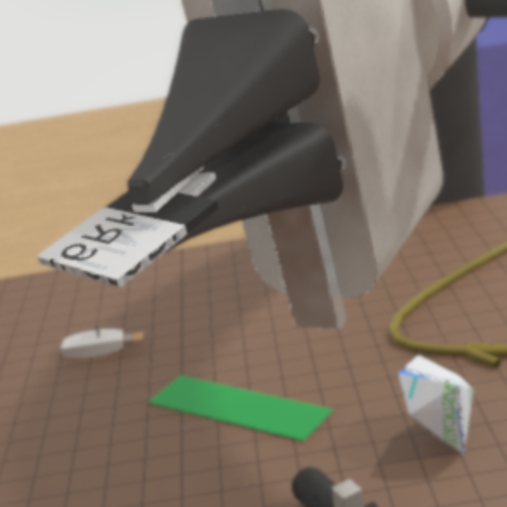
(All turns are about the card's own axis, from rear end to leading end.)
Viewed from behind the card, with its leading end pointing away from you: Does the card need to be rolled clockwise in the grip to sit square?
Yes
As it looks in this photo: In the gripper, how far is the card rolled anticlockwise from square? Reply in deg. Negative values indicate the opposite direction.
-4.8
